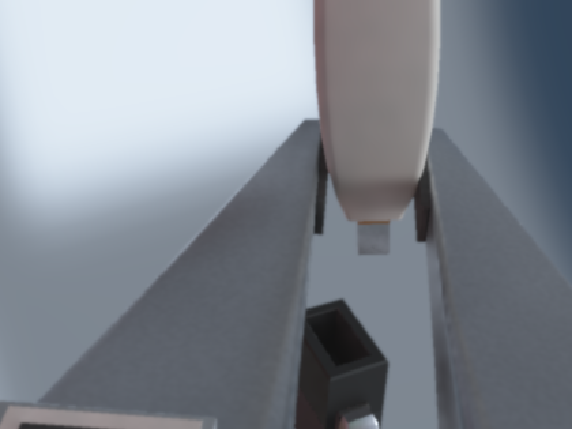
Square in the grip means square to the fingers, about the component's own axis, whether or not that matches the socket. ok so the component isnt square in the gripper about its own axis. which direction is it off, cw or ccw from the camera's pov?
ccw
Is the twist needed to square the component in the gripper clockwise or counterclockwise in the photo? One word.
clockwise
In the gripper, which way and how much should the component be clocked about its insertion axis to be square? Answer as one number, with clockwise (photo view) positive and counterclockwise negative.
3°
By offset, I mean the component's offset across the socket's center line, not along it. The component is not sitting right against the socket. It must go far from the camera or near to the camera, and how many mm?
Near to the camera, by 2 mm.
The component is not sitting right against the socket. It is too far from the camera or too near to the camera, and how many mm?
Too far from the camera, by 2 mm.
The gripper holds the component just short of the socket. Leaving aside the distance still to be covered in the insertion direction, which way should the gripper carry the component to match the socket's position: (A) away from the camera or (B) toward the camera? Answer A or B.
B
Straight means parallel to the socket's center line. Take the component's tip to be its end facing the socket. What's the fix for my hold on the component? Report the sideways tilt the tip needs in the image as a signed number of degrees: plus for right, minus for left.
-4°
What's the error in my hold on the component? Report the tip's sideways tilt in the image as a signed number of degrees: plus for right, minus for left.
4°
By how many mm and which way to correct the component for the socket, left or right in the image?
4 mm left
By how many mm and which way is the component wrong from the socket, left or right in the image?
4 mm right
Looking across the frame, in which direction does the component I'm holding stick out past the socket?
To the right.
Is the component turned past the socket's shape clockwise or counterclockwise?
clockwise
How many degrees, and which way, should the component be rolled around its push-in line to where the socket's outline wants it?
26° counterclockwise.
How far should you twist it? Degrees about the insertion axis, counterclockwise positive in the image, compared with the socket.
+26
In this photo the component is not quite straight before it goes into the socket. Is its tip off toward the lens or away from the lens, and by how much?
Away from the lens, 9°
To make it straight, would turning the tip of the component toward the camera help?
Yes
